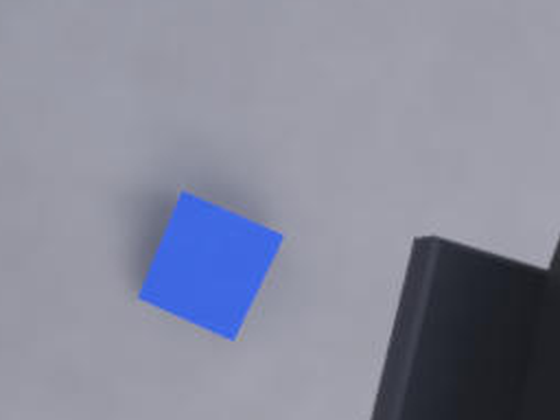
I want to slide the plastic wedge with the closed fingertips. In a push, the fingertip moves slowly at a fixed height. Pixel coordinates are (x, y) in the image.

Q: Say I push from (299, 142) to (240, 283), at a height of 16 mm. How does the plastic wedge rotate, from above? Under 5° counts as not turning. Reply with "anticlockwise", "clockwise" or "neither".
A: clockwise

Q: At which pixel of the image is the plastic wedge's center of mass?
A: (213, 254)
